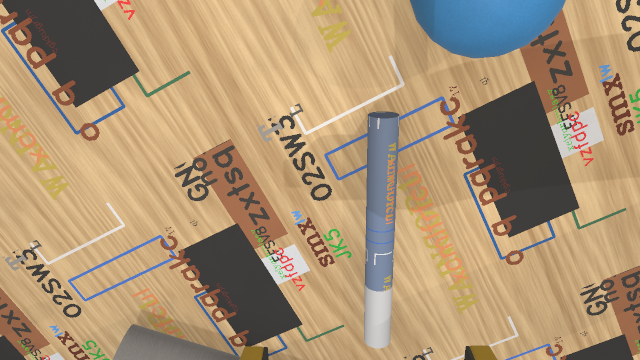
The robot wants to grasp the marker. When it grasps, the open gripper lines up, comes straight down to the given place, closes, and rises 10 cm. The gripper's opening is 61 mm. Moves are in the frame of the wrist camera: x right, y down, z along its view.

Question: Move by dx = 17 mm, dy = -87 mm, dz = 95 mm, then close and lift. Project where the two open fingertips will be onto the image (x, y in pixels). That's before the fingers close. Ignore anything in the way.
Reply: (322, 119) and (440, 117)

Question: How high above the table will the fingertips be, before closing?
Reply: 4 mm

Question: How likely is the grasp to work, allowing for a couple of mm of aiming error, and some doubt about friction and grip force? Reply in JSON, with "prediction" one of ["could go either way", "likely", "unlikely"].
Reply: {"prediction": "likely"}
